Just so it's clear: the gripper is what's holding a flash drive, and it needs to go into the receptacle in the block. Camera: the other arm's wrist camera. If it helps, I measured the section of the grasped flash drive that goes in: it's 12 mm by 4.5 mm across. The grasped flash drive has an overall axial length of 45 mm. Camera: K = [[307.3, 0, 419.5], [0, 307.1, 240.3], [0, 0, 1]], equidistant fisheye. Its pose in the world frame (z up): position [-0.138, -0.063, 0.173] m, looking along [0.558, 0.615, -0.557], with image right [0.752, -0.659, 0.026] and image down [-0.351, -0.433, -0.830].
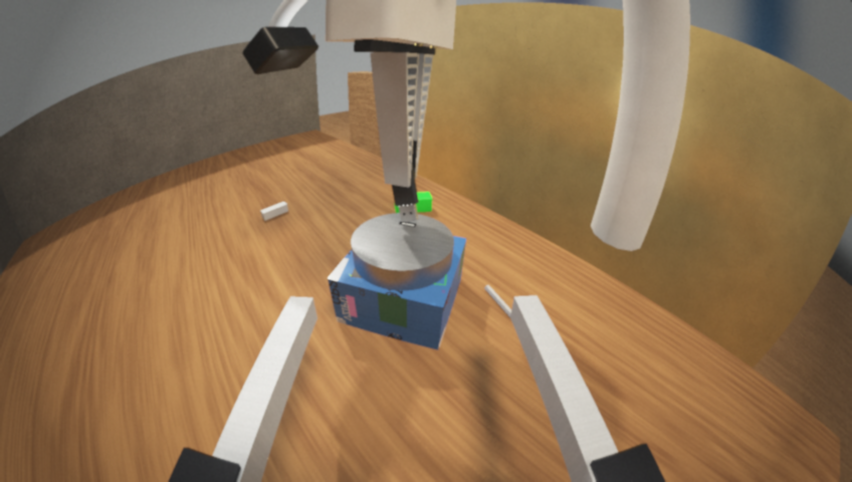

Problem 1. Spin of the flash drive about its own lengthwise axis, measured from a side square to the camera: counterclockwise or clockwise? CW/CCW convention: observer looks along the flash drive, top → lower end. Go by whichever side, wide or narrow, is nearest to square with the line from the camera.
Clockwise

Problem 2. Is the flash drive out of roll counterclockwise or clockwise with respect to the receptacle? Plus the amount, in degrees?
Can't tell exactly from this view: somewhere between 10° clockwise and 18° counterclockwise. I'd look again from closer, or from another side.

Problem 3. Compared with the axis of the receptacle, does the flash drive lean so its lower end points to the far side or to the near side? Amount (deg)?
Near side, 19°

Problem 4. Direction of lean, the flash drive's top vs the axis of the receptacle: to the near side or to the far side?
Far side

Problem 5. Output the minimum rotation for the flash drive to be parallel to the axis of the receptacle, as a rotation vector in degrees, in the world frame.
[21, -4, 0]

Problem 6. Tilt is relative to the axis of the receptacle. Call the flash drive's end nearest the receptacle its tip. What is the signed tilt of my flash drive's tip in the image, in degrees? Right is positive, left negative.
10°

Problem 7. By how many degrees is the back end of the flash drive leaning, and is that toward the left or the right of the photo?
10°, toward the left.
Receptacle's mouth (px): (407, 223)
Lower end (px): (409, 220)
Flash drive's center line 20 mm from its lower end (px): (405, 193)
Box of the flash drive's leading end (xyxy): [401, 219, 418, 222]
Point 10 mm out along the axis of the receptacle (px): (407, 211)
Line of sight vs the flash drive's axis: 79°
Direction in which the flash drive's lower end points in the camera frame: [0.16, 0.95, 0.26]
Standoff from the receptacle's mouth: 3.1 mm
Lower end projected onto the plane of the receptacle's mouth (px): (409, 224)
